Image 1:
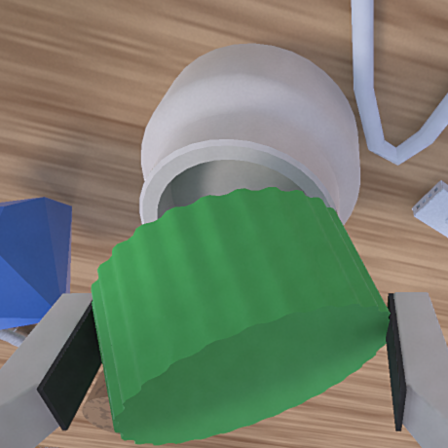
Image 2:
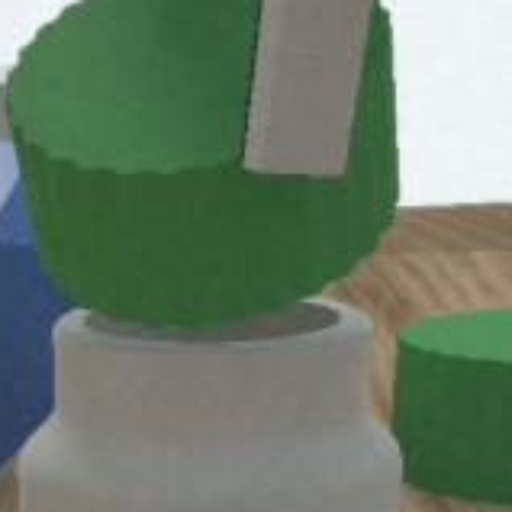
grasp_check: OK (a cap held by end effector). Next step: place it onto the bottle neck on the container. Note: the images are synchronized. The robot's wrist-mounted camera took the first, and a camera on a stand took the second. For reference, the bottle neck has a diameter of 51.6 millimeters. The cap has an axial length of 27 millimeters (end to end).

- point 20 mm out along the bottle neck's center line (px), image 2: (213, 189)
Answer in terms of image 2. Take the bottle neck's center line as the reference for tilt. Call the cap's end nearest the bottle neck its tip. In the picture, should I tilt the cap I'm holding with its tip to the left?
Yes
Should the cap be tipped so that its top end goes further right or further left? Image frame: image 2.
right
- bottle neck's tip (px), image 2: (211, 317)
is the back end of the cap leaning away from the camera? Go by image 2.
no
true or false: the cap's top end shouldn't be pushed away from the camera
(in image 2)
false
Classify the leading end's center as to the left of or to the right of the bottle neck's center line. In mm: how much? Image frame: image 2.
right, 0.2 mm
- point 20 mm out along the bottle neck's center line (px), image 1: (226, 286)
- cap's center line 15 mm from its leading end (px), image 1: (249, 330)
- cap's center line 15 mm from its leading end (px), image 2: (203, 129)
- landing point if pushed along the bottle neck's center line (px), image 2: (212, 317)
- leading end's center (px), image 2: (214, 211)
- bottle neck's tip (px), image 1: (240, 230)
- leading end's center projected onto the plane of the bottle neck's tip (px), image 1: (240, 229)
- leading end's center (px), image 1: (229, 275)
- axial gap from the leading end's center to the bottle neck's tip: 16.6 mm
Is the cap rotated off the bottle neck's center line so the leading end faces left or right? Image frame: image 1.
left
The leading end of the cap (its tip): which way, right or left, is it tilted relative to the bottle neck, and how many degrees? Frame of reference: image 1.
Left, 27°
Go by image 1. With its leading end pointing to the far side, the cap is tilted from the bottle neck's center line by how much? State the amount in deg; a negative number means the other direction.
-8
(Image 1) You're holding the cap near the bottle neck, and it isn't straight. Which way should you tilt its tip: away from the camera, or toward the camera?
away
